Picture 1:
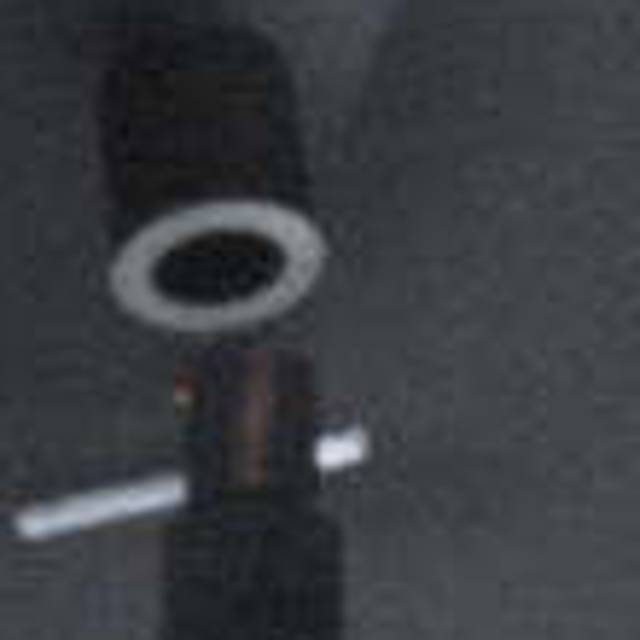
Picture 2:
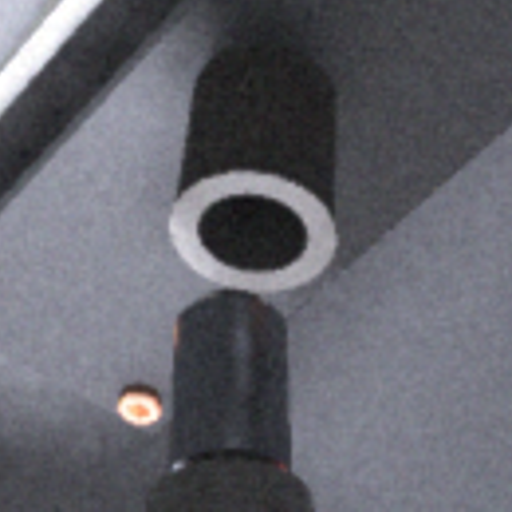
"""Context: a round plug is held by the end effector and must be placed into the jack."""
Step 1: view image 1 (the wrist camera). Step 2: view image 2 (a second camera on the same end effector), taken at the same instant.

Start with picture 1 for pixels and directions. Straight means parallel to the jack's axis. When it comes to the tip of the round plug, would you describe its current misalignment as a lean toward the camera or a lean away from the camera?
Away
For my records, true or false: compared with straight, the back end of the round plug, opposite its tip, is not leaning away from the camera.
True
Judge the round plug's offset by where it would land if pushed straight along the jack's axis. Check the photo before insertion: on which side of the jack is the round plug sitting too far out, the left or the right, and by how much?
The right, 1.3 mm
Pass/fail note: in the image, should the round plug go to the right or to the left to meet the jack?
To the left
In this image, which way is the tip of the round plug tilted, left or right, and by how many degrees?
Right, 7 degrees
